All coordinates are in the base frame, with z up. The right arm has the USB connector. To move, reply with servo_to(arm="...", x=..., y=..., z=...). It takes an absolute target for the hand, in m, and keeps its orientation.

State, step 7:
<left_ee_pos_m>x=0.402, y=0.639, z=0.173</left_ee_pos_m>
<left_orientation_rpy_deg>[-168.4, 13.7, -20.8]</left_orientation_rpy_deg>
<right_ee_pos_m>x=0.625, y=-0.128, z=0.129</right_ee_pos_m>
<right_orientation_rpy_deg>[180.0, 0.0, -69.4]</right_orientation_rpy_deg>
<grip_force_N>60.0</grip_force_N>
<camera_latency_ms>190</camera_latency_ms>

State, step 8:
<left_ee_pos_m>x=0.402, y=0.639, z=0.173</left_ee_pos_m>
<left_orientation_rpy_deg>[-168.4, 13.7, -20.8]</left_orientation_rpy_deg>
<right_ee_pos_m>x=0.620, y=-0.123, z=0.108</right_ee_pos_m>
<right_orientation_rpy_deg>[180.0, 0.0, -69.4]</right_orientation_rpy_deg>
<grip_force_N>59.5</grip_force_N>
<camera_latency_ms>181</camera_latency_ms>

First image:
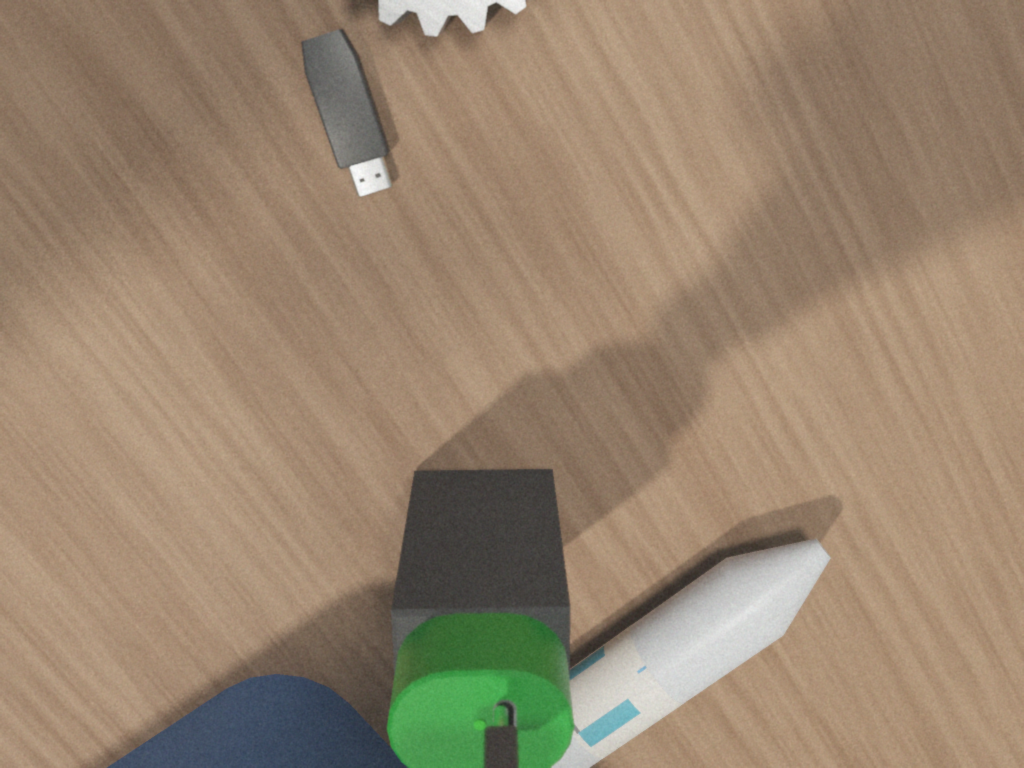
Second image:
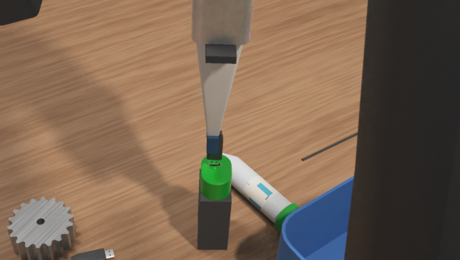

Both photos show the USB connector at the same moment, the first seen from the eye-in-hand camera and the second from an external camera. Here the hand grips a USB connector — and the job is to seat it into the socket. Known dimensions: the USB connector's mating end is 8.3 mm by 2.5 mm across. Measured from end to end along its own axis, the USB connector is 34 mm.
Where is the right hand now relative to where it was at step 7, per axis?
x=-0.005, y=0.005, z=-0.021
